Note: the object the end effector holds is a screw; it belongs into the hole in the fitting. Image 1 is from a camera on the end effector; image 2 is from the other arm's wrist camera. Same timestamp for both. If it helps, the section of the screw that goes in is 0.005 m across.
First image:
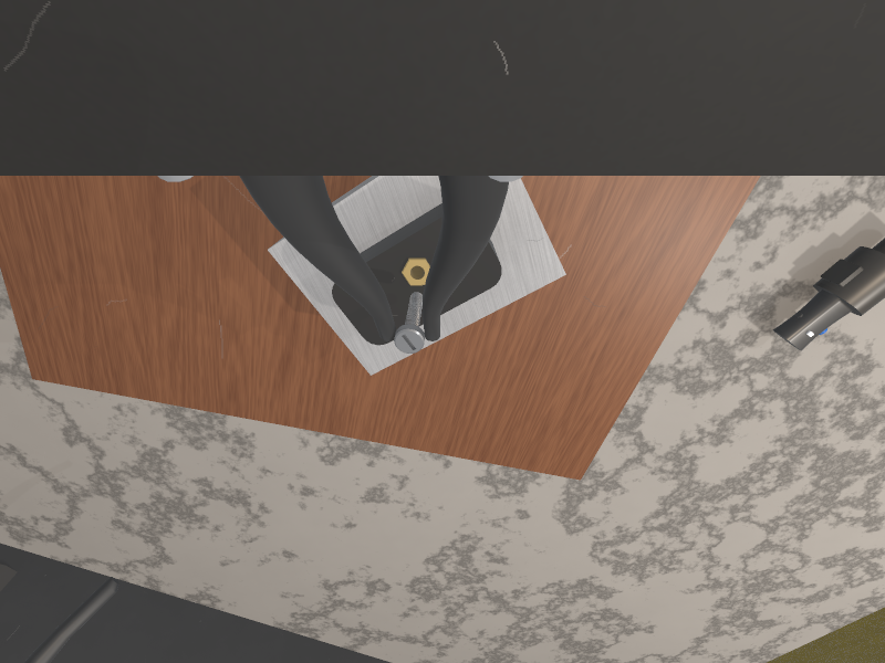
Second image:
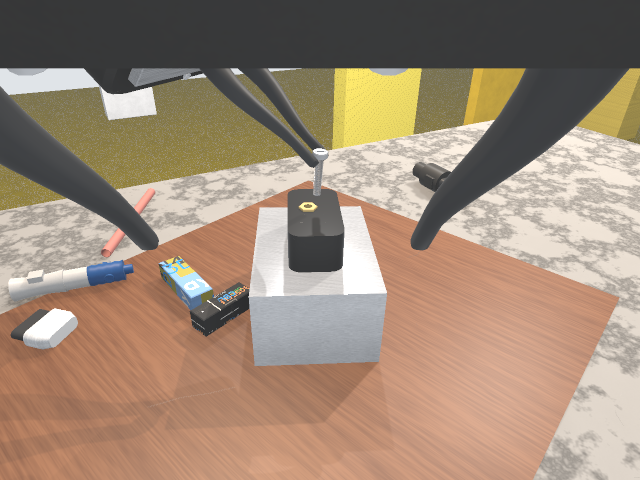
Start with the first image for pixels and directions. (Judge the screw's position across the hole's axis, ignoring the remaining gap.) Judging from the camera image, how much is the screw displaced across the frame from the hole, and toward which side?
1.2 mm toward the right
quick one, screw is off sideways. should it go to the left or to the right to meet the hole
to the left
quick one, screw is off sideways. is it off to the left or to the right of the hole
to the right
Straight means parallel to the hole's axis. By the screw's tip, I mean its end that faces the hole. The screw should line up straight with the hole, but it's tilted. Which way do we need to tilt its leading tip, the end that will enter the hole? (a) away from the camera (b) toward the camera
a
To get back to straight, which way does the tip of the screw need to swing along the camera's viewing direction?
Away from the camera
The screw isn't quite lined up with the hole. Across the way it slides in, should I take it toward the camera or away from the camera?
toward
